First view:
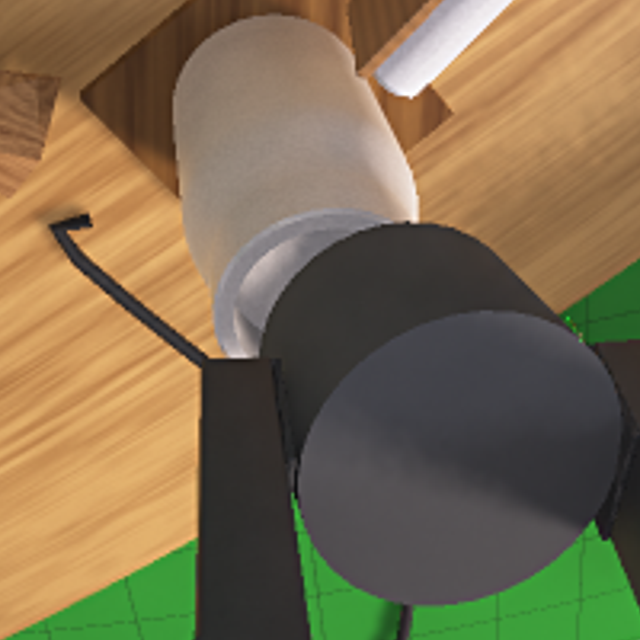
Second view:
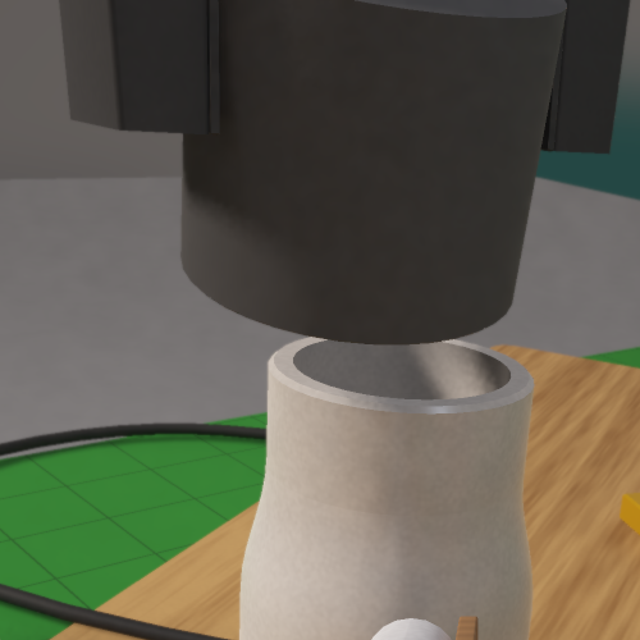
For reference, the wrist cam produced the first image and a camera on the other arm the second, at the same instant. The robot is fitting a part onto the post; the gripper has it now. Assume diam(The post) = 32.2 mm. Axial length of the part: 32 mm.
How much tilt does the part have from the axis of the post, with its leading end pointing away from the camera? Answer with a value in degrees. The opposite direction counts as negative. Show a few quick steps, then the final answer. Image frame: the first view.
If it were straight, the part would be seen about 36° from end-on
It's seen about 28° from end-on
Its tail end leans 36 - 28 = 8° nearer to the camera, so its leading end points further from the camera
=> 8
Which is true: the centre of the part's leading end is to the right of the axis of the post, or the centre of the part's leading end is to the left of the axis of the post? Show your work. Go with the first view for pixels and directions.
Leading end at (397, 354), post at (327, 311)
Gap along the axis ≈ 11.6 mm
Pushed straight on, it lands at (381, 308)
Its miss has a component of 52.1 px to the right
Scale that way ≈ 7.15 px/mm
Offset = 52.1 / 7.15 = 7.3 mm
=> right
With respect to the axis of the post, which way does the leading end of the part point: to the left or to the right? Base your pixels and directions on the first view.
left
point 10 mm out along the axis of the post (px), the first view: (338, 350)
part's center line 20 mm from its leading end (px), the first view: (437, 420)
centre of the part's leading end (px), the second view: (351, 272)
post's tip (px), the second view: (403, 365)
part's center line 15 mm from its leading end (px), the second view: (364, 141)
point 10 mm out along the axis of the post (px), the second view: (408, 283)
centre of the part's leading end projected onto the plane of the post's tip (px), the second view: (346, 370)
